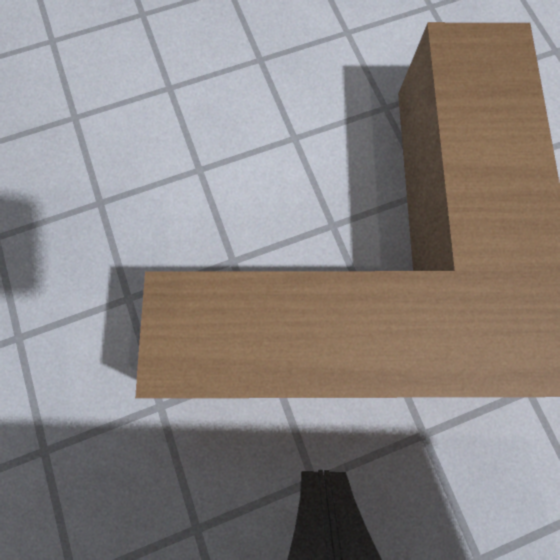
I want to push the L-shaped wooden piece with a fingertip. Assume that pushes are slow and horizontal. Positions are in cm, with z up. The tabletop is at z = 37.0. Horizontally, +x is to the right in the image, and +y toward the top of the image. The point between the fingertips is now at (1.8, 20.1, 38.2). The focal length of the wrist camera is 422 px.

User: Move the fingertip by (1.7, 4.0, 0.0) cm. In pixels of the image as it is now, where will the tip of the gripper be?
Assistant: (389, 311)

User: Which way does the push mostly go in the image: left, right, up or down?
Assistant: up

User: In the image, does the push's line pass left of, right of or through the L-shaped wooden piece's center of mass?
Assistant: Through it

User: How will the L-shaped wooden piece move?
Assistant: It slides along with almost no turn.
